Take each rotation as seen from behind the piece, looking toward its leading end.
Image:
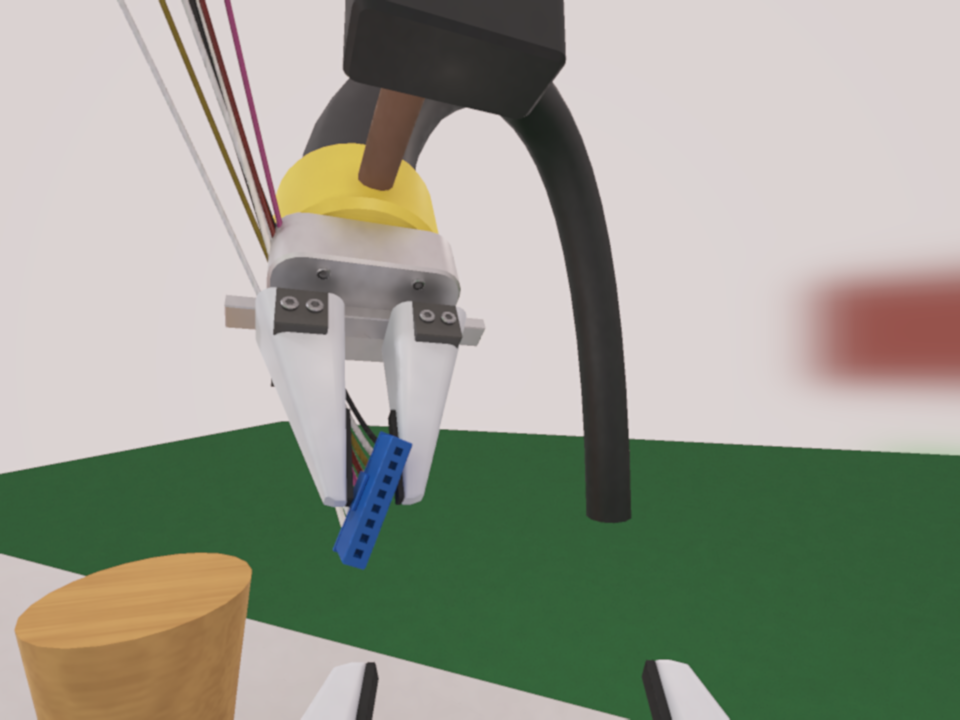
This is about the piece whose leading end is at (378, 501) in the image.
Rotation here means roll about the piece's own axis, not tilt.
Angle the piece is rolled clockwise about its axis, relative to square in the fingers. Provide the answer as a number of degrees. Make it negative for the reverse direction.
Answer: -20
